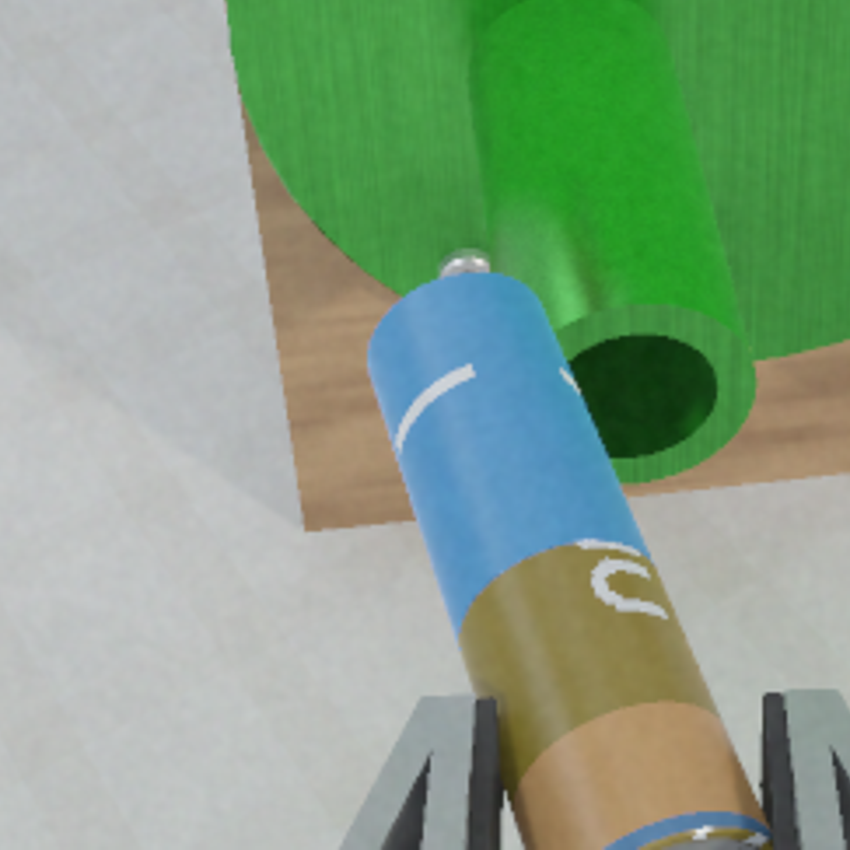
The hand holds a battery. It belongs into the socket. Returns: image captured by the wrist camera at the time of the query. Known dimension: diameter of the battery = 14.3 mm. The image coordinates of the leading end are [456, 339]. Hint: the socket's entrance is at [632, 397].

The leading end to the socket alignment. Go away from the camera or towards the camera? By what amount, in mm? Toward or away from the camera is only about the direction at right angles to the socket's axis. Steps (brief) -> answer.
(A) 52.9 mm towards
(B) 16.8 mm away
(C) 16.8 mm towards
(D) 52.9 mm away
Leading end at [456, 339], socket at [632, 397]
Gap along the axis ≈ 7.3 mm
Pushed straight in, it lands at [450, 276]
Its miss has a component of 147.6 px towards the camera
Scale that way ≈ 8.8 px/mm
Offset = 147.6 / 8.8 = 16.8 mm
Answer: B
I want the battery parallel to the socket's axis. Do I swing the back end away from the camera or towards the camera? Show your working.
If it were straight, the battery would be seen about 44° from end-on
It's seen about 45° from end-on
Its back end leans 45 - 44 = 1° away from the camera, so its leading end points towards the camera
Answer: towards
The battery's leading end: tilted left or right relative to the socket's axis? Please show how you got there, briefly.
Leading end at [456, 339]
30 mm back along its center line: [571, 643]
If it were straight, that would be at [487, 656]
The difference has a component of 84.9 px right
At about 15.19 px/mm, that's 84.9 / 15.19 = 5.6 mm
Its back end leans asin(5.6 / 30) = 11° that way, so its leading end points left
Answer: left
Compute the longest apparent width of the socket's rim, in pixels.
172 px
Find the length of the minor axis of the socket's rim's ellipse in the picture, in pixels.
122 px
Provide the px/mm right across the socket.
11.7
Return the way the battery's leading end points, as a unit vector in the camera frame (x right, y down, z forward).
[-0.30, -0.55, 0.78]
